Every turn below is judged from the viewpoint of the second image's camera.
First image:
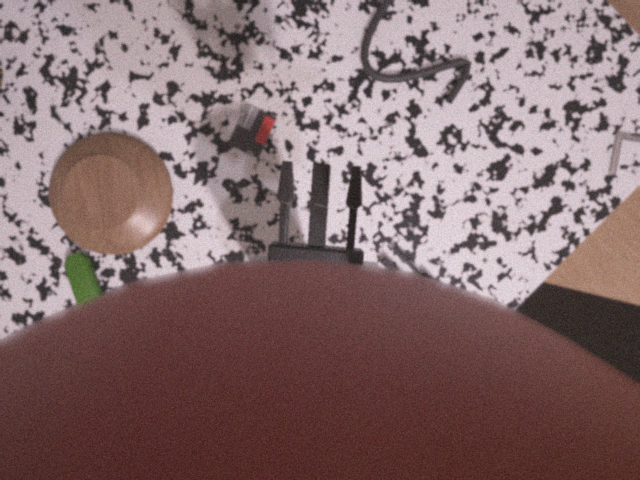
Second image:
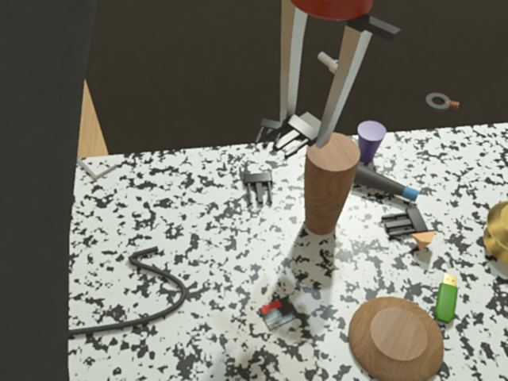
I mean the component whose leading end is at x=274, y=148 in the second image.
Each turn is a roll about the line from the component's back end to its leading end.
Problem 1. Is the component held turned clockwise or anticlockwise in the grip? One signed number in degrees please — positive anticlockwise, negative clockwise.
-6
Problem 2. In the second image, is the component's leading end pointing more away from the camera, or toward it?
toward
